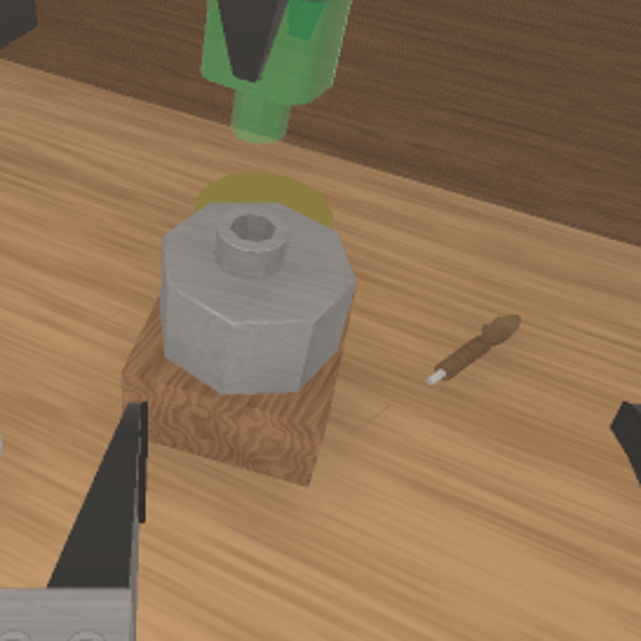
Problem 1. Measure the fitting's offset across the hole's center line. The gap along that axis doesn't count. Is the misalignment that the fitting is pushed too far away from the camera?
No
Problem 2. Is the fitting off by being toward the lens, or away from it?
Toward the lens, 19.7 mm.
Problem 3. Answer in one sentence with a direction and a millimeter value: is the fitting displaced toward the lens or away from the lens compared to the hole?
It is displaced 19.7 mm toward the lens.
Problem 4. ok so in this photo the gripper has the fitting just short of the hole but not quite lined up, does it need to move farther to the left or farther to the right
farther to the right
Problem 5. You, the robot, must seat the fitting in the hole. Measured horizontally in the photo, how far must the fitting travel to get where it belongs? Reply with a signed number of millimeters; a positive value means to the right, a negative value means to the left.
+2.8 mm
